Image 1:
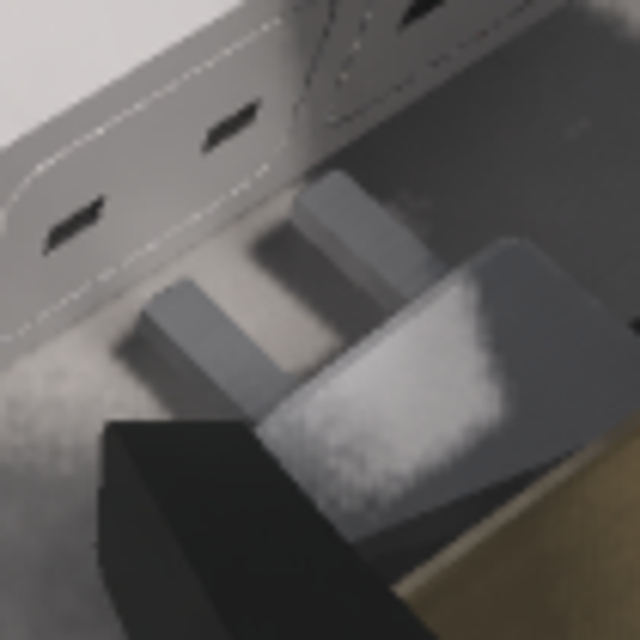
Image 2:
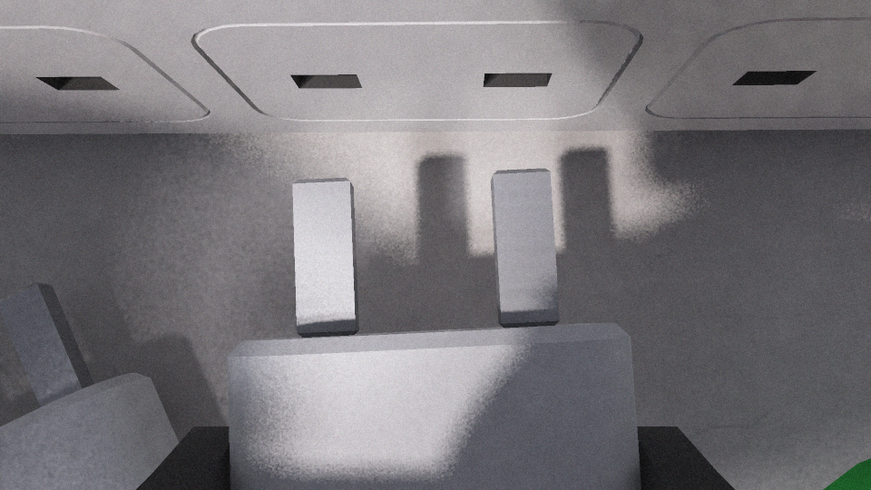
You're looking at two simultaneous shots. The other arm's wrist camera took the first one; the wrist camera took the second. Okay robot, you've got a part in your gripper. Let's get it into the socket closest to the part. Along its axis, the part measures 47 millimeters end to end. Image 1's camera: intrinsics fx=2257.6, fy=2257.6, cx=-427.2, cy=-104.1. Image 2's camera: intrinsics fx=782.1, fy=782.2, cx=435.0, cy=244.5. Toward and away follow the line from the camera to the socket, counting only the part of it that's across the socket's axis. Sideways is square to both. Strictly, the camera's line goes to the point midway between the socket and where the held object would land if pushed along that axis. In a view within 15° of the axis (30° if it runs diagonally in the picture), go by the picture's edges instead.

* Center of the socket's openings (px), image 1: x=154, y=174
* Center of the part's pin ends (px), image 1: x=234, y=243
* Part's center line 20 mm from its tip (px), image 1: x=385, y=386
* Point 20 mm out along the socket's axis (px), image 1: x=288, y=314
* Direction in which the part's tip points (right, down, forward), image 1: [-0.58, -0.61, 0.53]
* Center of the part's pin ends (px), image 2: x=421, y=176
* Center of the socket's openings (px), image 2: x=421, y=81
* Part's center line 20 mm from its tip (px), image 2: x=430, y=356
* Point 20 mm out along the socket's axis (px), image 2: x=421, y=252
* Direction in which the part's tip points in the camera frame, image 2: [-0.05, -0.99, 0.10]
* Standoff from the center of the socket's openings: 12 mm
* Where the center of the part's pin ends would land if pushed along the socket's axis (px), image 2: x=421, y=76
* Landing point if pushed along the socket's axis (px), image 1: x=157, y=164

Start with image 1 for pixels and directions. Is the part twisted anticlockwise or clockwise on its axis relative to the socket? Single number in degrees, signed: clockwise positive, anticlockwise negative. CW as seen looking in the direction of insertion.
2

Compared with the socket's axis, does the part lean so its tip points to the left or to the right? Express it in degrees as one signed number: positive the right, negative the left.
-2

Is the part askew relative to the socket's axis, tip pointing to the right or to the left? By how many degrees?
2 degrees left

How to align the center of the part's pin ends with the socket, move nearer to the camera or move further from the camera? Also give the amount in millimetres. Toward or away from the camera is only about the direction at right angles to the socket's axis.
2 mm further

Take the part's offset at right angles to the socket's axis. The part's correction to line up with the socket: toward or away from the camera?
Away
